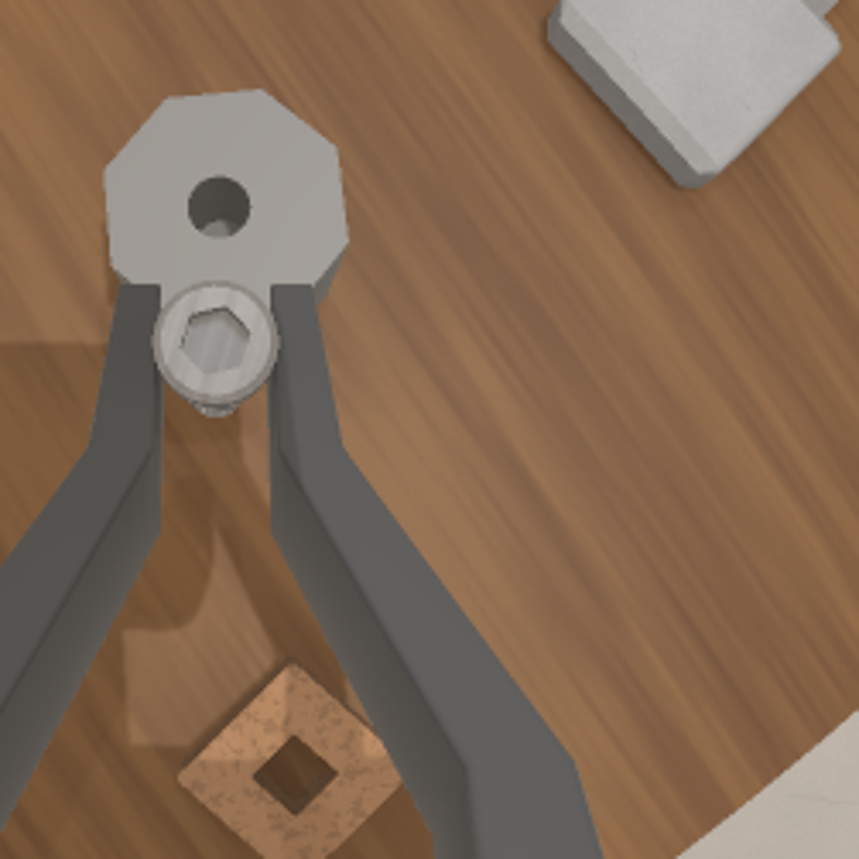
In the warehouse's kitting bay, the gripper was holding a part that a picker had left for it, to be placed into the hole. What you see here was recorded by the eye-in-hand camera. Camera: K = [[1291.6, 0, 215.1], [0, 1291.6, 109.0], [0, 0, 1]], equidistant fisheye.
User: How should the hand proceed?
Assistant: Shift the part 25 mm up in the image. Then push it straight in.

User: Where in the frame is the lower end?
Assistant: (215, 388)

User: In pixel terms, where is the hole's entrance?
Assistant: (219, 207)

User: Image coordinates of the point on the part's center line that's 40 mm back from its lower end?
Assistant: (215, 351)

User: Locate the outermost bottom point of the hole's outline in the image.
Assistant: (219, 238)

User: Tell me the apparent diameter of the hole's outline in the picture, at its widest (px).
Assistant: 63 px

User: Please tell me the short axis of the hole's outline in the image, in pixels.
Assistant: 61 px

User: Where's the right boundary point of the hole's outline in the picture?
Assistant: (250, 206)

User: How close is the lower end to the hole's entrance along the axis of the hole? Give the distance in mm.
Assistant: Can't tell exactly from nearly end-on: roughly 0 to 16 mm. A side view would help.

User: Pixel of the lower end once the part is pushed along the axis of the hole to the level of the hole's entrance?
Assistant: (215, 389)

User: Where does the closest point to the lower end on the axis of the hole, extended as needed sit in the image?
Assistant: (218, 205)
